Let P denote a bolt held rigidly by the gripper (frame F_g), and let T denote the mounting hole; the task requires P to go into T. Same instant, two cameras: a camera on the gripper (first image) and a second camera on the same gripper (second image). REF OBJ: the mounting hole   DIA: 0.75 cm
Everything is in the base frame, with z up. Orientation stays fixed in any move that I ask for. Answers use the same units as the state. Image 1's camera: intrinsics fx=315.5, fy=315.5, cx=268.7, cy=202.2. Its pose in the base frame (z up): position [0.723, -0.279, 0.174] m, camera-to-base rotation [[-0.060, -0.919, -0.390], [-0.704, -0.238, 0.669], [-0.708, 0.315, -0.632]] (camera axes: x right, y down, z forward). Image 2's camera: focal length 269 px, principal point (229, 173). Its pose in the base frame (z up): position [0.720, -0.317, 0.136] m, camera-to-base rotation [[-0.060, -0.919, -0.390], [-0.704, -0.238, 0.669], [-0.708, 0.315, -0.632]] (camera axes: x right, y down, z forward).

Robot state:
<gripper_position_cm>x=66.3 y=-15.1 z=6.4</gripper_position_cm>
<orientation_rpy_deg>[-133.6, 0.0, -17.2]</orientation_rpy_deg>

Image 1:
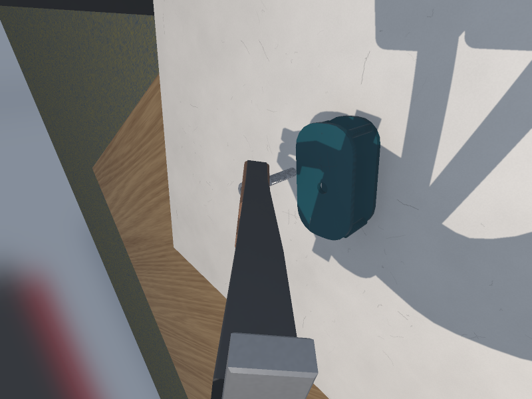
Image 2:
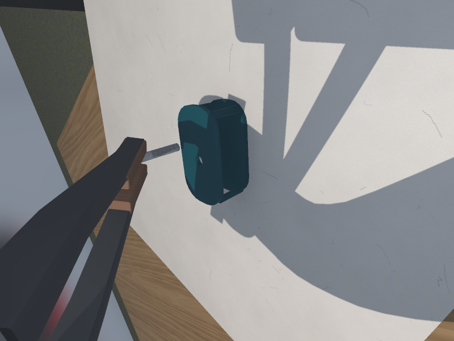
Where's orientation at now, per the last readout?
[-133.6, 0.0, -17.2]

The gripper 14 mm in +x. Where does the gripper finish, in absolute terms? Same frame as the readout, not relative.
x=67.7 y=-15.1 z=6.4
